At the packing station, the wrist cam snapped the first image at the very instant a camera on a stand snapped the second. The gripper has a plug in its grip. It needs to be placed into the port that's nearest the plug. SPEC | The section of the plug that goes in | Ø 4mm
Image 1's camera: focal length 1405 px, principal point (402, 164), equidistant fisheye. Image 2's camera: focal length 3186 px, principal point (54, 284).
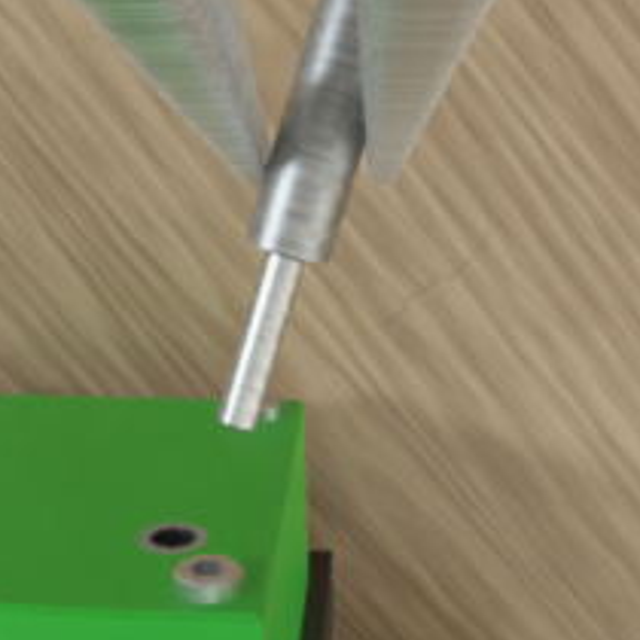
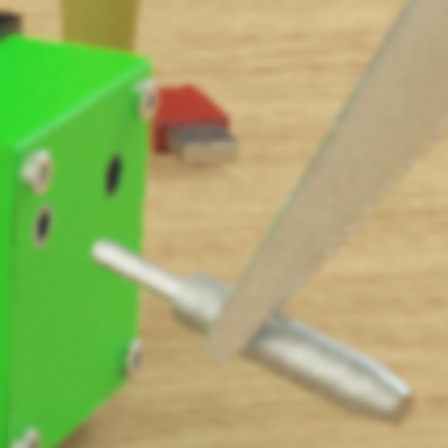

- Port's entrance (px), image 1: (173, 538)
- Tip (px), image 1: (235, 427)
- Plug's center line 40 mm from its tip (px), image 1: (355, 26)
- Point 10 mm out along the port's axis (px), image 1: (167, 446)
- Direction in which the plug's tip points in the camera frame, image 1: [-0.29, 0.96, 0.04]
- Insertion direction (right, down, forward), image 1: [0.00, 0.98, 0.19]
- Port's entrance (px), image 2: (42, 225)
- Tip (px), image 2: (98, 250)
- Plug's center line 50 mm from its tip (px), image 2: (361, 387)
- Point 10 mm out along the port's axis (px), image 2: (102, 237)
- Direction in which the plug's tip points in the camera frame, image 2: [-0.74, -0.39, 0.55]
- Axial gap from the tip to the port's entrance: 12.4 mm
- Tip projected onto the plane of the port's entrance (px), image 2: (24, 235)
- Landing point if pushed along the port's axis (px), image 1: (240, 542)

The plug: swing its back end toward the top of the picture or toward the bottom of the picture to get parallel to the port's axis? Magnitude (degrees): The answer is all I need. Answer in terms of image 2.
Up, 14°

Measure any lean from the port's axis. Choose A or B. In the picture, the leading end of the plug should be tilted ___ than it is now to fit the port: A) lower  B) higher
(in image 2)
A

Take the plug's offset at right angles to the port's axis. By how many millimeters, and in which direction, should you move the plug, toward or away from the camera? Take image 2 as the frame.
6.6 mm away from the camera

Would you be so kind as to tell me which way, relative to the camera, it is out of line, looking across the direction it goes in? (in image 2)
Toward the camera

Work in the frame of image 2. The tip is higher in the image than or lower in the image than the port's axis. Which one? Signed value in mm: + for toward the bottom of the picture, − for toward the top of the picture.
+2.0

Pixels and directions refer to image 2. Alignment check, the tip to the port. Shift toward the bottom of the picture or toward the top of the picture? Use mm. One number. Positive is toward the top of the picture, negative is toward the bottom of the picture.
+2.0

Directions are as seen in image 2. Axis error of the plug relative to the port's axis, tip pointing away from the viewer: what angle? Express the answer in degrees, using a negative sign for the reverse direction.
+13

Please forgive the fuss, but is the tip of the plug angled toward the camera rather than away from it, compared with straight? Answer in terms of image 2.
No

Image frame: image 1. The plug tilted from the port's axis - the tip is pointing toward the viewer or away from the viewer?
Toward

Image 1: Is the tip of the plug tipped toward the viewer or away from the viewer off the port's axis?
Toward
